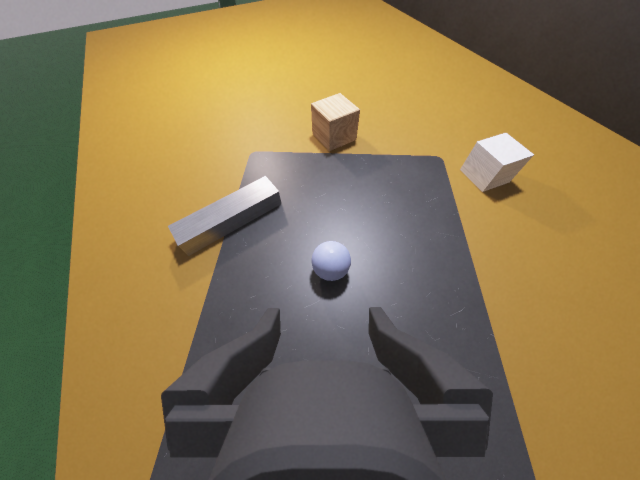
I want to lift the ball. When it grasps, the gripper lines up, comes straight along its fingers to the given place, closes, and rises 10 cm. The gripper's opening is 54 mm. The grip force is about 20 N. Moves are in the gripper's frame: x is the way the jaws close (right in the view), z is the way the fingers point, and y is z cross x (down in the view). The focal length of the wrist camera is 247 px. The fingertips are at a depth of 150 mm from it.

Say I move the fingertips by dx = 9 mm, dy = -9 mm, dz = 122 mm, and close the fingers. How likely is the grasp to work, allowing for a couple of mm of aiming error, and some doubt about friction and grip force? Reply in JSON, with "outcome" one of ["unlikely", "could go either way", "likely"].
{"outcome": "could go either way"}

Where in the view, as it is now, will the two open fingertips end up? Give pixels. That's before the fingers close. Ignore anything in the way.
[307, 260] and [356, 259]

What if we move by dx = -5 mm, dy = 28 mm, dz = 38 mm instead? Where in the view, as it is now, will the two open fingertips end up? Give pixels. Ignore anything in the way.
[284, 332] and [353, 332]

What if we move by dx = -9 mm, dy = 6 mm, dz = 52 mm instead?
[280, 298] and [345, 297]

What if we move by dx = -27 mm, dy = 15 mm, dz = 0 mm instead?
[237, 344] and [324, 343]

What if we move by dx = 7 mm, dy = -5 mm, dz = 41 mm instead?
[297, 290] and [367, 289]
